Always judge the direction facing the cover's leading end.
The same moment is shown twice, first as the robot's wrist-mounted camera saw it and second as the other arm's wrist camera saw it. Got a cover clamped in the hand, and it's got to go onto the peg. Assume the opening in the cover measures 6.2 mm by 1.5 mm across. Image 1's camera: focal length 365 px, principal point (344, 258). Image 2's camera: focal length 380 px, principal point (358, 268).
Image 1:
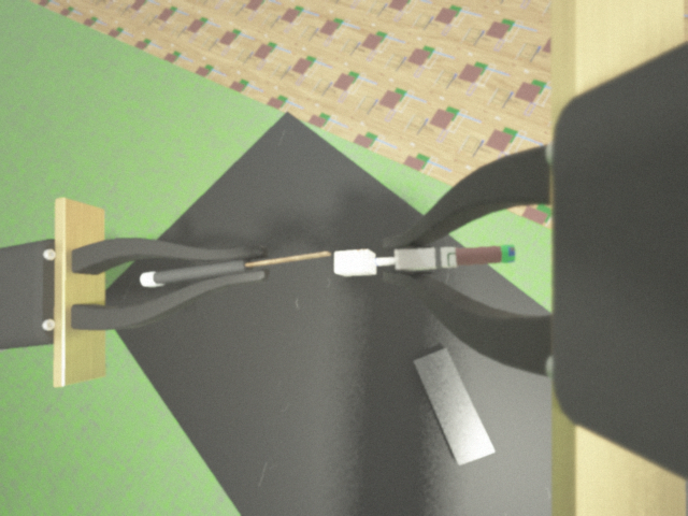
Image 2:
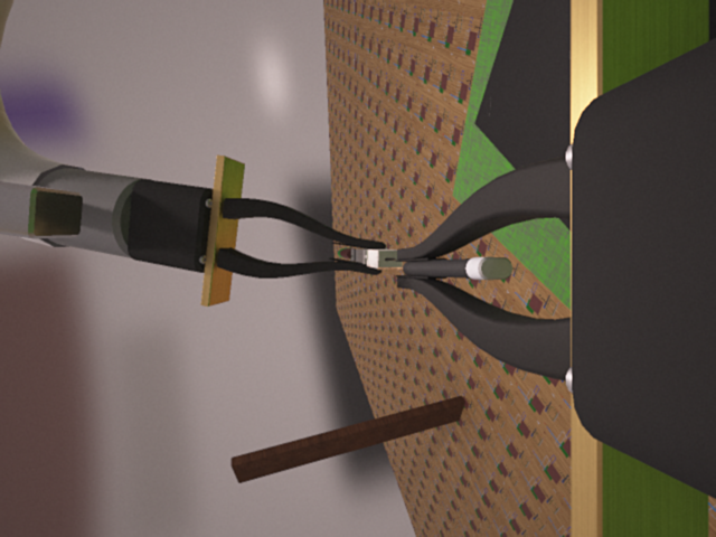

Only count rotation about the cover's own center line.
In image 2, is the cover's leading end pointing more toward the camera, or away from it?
toward

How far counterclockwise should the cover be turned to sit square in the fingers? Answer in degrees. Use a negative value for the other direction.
-7.7
